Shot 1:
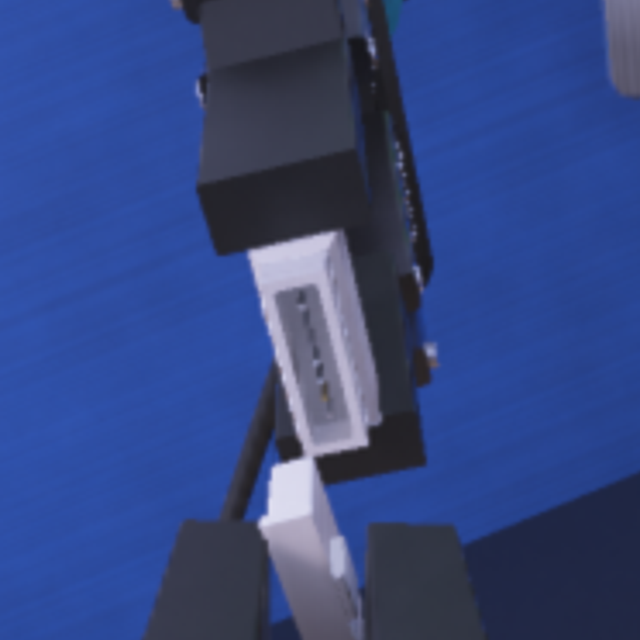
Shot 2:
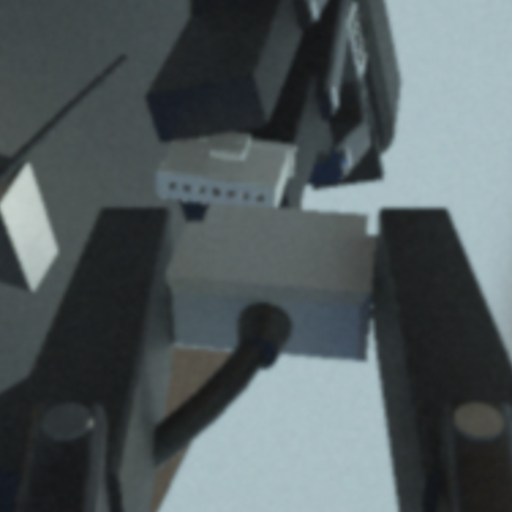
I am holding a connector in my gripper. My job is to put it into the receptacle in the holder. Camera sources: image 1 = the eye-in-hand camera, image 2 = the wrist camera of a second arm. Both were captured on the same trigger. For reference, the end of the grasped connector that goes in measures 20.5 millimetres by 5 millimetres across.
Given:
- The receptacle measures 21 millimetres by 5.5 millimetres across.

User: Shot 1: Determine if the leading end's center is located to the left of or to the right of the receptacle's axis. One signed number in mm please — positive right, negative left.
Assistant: 1.2
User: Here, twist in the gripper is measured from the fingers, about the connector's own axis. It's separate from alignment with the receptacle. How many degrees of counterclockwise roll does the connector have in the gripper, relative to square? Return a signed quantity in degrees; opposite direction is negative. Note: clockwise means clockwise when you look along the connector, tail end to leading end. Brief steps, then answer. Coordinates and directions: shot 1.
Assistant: Across its leading end, its midline runs from (297, 540) to (338, 530)
Square in the fingers, that would run from (296, 535) to (339, 535)
So it's rolled about 18° counterclockwise
=> 18
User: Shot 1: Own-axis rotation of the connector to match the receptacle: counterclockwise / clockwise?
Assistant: clockwise
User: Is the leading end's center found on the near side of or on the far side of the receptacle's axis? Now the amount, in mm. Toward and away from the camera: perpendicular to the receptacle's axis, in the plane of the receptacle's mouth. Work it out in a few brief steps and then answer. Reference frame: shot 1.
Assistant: Shot 1: leading end at (318, 535), receptacle at (315, 367)
Shot 2: leading end at (216, 192), receptacle at (288, 231)
Let g be the gap along the axis, d the offset away from shot 1's camera, and s the offset to the right in shot 1
s ≈ 1.2 mm
In shot 1 it looks 19.5 mm out along the axis: 0.4 g + 0.92 d - 0.01 s = 19.5
In shot 2 it looks 3.5 mm out along the axis: 0.52 g - 0.39 d + 0.76 s = 3.5
Solving: g = 15.7 mm, d = 14.4 mm
=> 14.4 mm to the far side
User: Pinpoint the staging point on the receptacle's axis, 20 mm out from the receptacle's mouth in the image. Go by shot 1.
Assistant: (311, 440)
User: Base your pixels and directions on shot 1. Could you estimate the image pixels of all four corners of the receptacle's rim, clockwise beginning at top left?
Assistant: (272, 292), (317, 282), (355, 438), (313, 446)
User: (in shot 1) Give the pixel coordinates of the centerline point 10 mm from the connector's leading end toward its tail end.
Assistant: (317, 580)
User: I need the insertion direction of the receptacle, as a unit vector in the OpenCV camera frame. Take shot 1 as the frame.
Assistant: [0.01, -0.51, 0.86]
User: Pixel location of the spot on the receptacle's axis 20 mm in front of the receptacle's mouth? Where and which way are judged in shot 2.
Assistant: (304, 171)
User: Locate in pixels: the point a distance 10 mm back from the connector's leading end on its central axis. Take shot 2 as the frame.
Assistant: (227, 164)
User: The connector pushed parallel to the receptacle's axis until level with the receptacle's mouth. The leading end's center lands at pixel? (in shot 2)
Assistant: (196, 240)
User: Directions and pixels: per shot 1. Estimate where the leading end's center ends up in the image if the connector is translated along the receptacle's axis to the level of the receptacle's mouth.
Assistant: (320, 472)
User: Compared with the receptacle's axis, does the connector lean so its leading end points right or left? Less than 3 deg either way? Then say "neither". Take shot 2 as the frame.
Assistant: neither
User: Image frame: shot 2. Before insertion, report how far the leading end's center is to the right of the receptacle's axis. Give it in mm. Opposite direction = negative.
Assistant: -12.9
